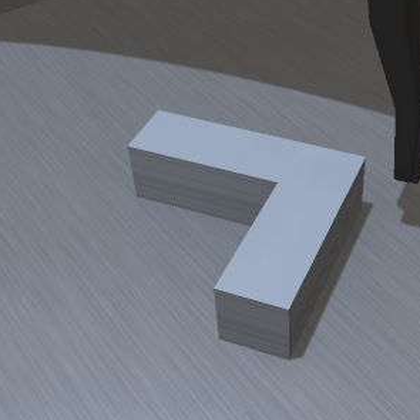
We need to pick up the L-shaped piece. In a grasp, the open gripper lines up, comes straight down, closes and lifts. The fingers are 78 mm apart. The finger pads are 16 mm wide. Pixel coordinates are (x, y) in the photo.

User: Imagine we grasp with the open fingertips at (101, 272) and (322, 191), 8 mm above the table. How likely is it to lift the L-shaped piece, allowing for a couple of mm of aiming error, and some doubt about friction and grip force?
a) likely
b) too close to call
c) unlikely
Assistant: c
